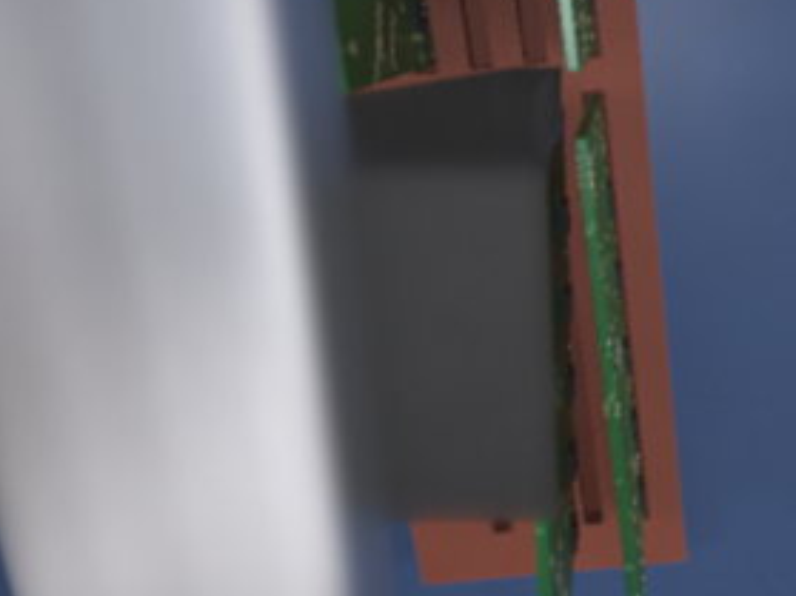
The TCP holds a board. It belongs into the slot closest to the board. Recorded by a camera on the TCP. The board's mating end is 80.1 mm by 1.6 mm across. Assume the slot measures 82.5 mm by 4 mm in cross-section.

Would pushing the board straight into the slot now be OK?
No. Twist the board 5° anticlockwise, as seen from its back end. Then slide it straight in.
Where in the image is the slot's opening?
(569, 327)
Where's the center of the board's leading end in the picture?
(566, 337)
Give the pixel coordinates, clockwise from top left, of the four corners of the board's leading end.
(554, 114), (564, 114), (576, 527), (568, 527)
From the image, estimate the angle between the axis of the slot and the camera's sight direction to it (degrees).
17°
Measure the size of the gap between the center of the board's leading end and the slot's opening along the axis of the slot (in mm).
7 mm
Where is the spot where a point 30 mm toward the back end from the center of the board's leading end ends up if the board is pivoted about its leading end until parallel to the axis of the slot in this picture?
(555, 397)
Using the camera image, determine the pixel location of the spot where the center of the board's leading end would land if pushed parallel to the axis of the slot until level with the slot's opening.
(568, 325)
